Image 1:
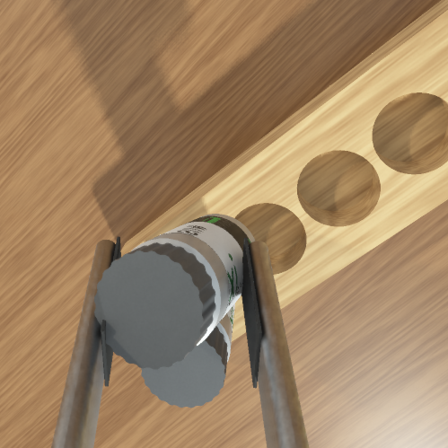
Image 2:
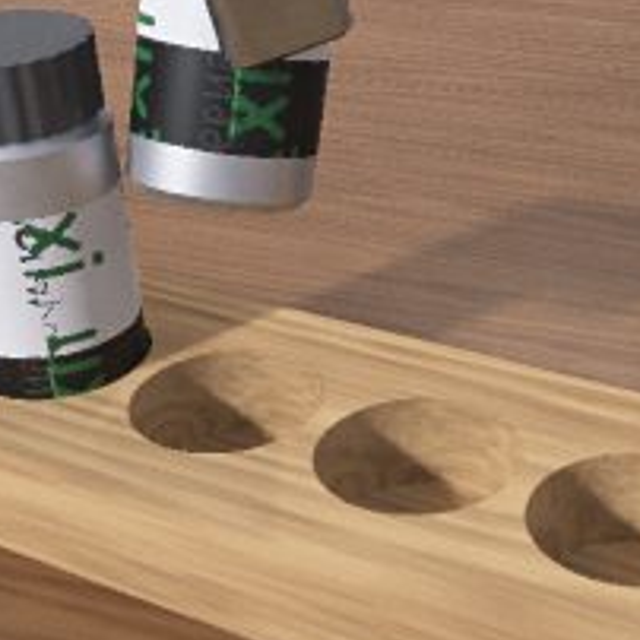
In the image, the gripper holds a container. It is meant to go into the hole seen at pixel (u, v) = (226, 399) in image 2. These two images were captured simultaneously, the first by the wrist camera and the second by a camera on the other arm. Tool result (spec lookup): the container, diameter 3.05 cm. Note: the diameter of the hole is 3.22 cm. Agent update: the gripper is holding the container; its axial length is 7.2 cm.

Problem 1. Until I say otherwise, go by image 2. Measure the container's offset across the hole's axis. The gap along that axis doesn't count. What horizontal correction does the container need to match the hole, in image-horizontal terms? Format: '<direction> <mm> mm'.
left 2.7 mm
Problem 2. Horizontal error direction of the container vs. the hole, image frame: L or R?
R
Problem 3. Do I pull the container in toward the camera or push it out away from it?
Pull it in toward the camera, 18.4 mm.
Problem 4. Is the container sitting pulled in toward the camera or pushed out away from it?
Pushed out away from the camera, 18.4 mm.
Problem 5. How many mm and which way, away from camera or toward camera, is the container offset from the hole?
18.4 mm away from the camera.
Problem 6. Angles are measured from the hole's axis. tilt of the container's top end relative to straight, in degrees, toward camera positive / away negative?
-12.6°
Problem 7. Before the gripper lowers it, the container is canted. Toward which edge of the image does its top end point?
Right
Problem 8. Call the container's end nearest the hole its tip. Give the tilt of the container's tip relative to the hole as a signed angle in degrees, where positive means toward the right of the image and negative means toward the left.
-13.1°
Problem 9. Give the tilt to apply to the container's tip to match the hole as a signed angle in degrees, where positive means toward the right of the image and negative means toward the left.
+13.1°
